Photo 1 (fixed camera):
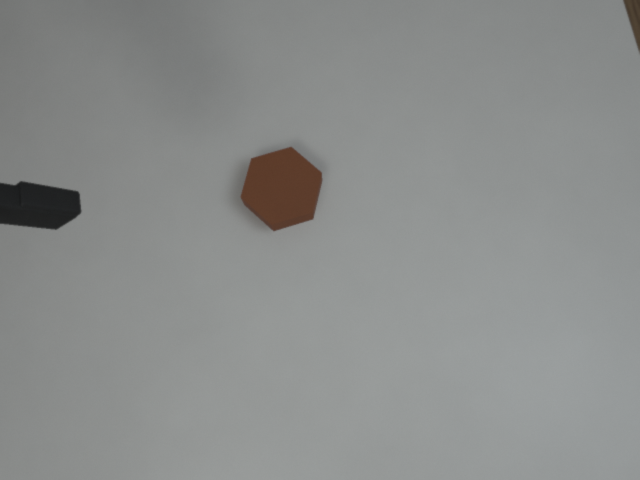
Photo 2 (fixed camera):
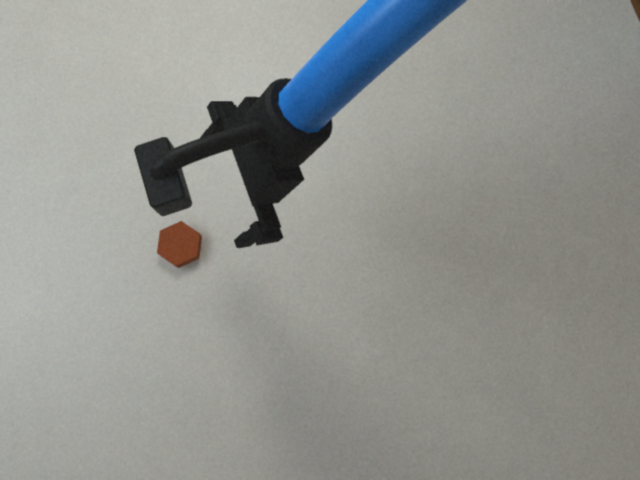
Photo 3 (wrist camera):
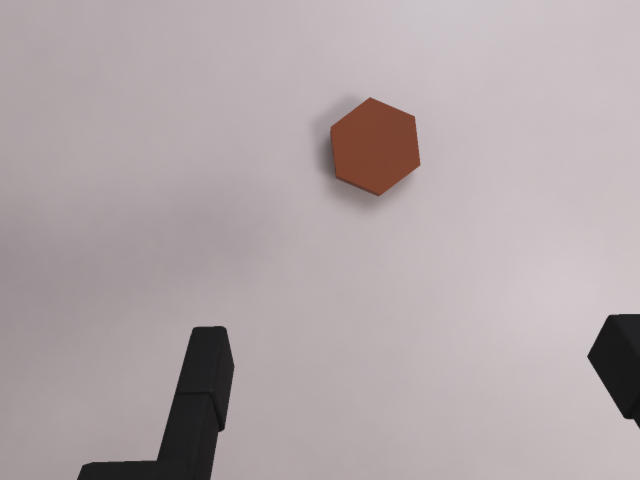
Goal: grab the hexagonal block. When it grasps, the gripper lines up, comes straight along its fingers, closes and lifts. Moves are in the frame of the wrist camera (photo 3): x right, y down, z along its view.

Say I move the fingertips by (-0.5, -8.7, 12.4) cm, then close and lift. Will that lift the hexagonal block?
Yes.
